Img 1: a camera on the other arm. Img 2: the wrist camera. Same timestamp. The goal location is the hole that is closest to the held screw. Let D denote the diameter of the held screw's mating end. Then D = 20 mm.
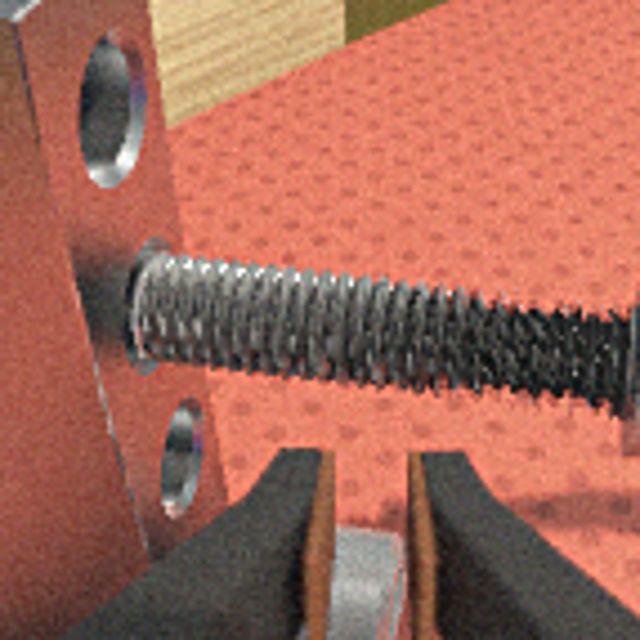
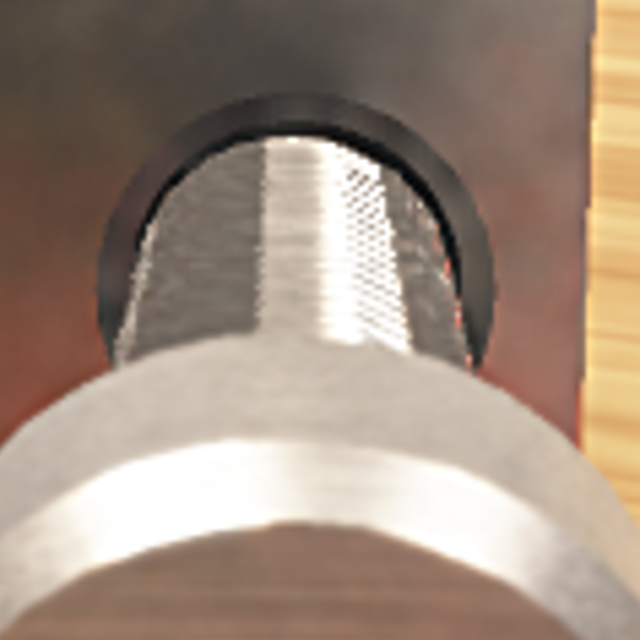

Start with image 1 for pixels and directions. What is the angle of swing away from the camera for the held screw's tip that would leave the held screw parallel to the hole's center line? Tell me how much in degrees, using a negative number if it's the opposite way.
0

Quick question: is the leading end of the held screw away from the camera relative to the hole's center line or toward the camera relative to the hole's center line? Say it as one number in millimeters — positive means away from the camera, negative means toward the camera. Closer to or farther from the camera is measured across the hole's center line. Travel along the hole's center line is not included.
0
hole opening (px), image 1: (151, 306)
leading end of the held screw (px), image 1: (151, 306)
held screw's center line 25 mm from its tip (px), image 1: (288, 322)
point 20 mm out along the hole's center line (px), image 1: (259, 318)
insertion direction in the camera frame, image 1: [-0.98, -0.12, 0.14]
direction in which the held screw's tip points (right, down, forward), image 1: [-0.98, -0.12, 0.14]
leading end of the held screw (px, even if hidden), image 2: (291, 289)
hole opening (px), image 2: (295, 292)
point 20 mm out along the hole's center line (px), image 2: (295, 363)
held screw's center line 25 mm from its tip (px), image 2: (291, 382)
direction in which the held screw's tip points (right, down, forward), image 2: [-0.02, -0.19, 0.98]
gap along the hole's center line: 0 mm
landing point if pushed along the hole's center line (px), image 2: (291, 288)
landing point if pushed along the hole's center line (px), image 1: (150, 306)
